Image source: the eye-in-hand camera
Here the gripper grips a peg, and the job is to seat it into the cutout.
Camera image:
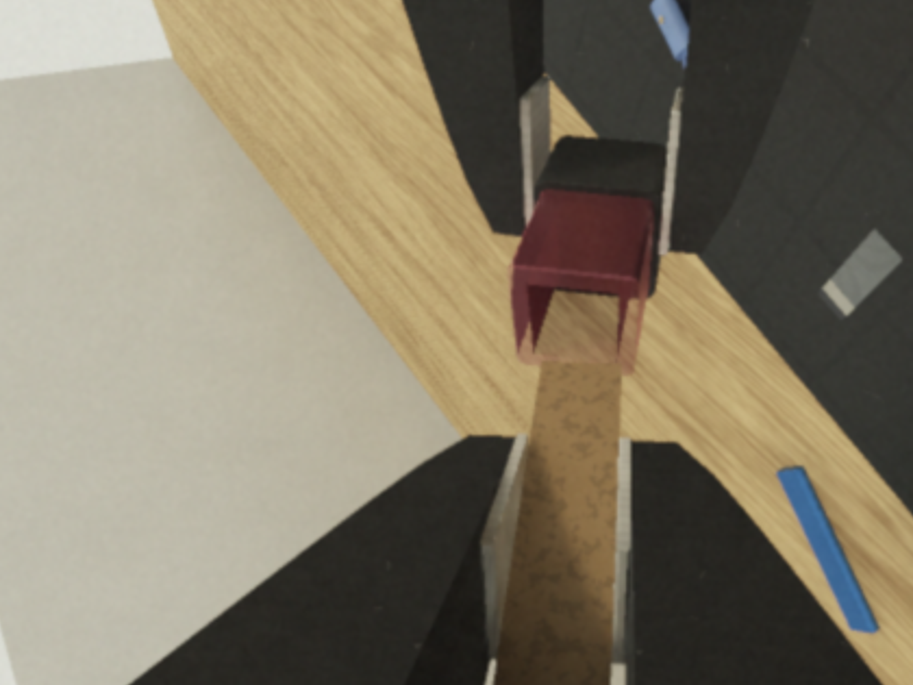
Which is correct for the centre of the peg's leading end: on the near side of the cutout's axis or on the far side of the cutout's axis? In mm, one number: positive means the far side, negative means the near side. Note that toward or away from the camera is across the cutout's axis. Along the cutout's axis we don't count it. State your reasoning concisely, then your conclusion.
Leading end at (582, 387), cutout at (573, 325)
Gap along the axis ≈ 5.8 mm
Pushed straight in, it lands at (588, 362)
Its miss has a component of 32.0 px to the far side
Scale that way ≈ 4.61 px/mm
Offset = 32.0 / 4.61 = 6.9 mm
Answer: 6.9
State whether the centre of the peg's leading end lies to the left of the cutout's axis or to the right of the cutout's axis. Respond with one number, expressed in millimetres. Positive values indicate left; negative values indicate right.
-3.9
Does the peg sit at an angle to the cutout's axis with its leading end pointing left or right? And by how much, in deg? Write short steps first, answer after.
Leading end at (582, 387)
30 mm back along its center line: (567, 556)
If it were straight, that would be at (542, 548)
The difference has a component of 26.5 px right
At about 7.75 px/mm, that's 26.5 / 7.75 = 3.4 mm
Its rear end leans asin(3.4 / 30) = 7° that way, so its leading end points left
Answer: 7 degrees left
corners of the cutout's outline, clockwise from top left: (526, 284), (618, 293), (616, 363), (533, 354)
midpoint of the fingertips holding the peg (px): (574, 486)
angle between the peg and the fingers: 24 degrees
